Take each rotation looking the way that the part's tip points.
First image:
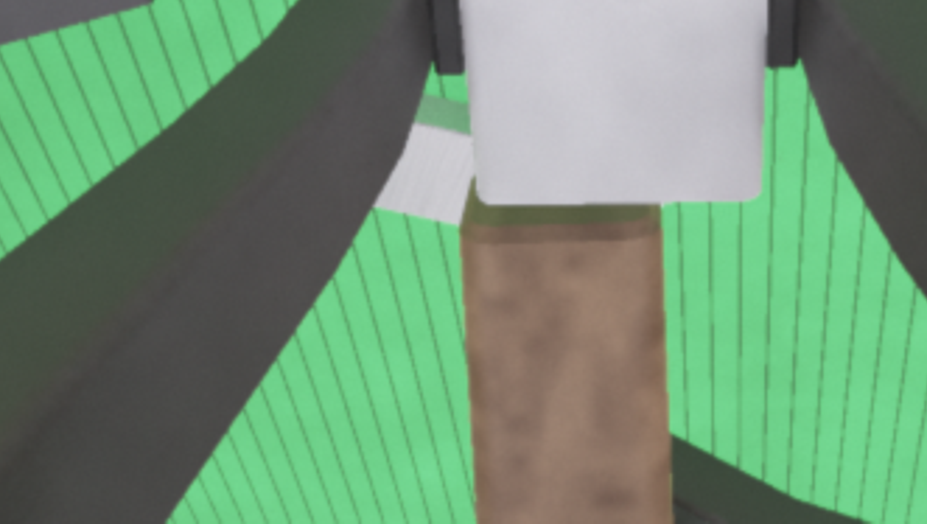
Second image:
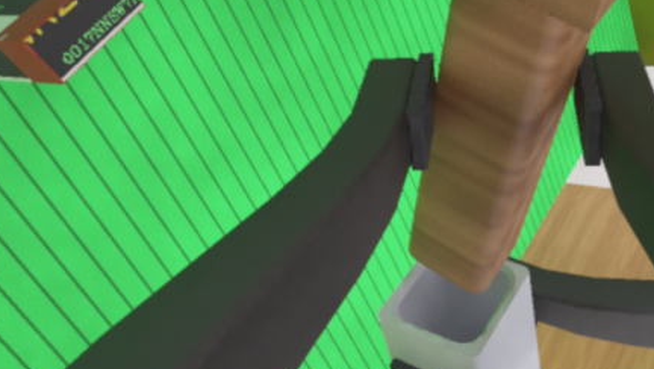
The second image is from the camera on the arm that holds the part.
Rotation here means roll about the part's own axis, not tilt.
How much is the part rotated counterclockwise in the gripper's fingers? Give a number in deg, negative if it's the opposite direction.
-29
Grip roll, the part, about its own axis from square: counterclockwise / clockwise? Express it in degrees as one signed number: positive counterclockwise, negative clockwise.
-29
